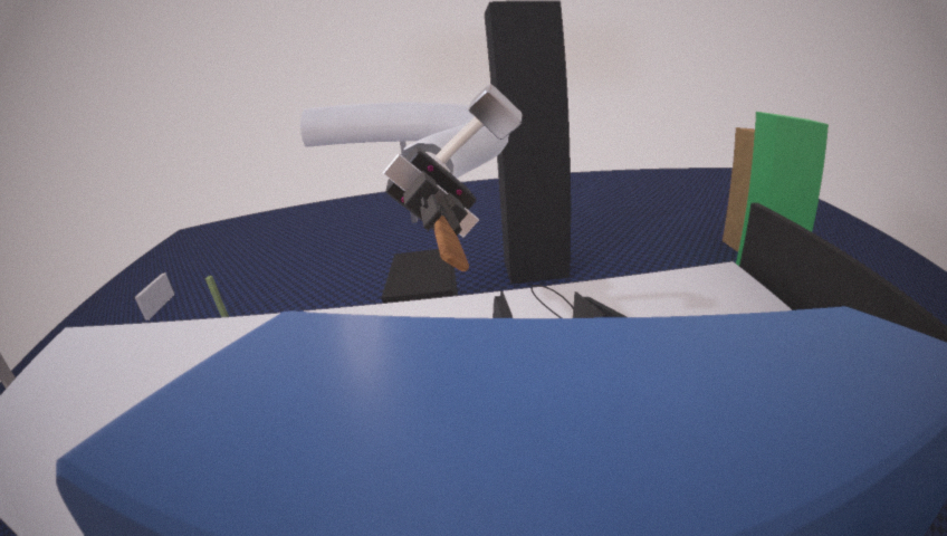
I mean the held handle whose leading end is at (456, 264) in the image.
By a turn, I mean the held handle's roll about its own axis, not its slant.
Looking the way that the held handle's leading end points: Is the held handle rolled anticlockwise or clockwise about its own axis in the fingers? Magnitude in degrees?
clockwise, 5 degrees
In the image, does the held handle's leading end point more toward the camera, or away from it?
toward
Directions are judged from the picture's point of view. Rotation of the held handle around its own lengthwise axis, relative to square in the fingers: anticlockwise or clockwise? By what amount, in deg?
anticlockwise, 5 degrees
